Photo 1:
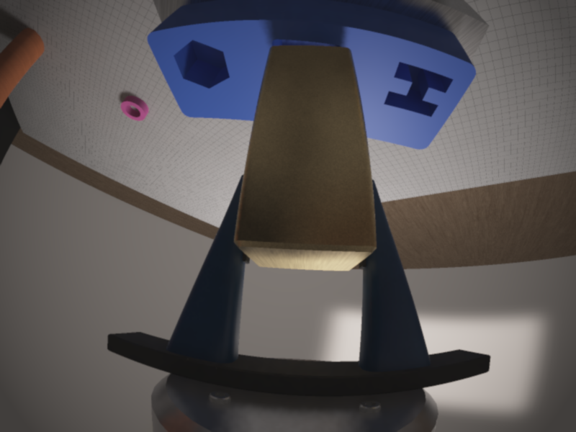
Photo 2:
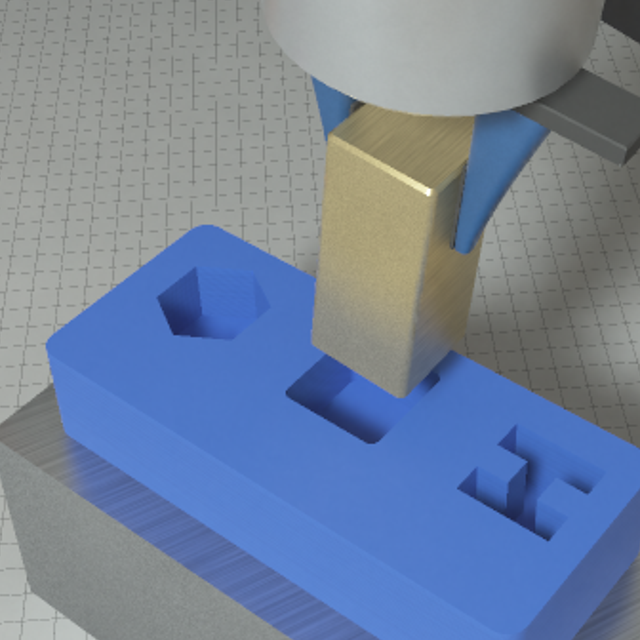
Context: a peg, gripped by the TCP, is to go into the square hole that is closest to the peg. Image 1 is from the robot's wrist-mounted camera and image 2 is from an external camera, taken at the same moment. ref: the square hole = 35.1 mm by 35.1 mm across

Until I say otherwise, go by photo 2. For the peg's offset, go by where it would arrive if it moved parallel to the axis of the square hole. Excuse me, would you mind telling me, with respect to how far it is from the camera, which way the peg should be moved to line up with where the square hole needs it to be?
Nearer the camera
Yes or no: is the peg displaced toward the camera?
No
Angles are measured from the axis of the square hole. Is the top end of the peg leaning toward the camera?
Yes
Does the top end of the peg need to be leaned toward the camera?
No
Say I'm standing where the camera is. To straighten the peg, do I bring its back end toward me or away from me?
Away
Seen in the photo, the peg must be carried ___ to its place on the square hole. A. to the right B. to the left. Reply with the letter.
B
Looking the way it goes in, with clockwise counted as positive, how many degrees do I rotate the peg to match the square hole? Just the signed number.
+2
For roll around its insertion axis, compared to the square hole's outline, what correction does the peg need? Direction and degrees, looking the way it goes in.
Clockwise 2°
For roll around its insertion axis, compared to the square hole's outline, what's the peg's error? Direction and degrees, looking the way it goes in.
Counterclockwise 2°
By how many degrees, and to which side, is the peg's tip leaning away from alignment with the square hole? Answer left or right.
5 degrees, left
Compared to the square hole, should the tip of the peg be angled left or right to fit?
Right.
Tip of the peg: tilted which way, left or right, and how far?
5° to the left
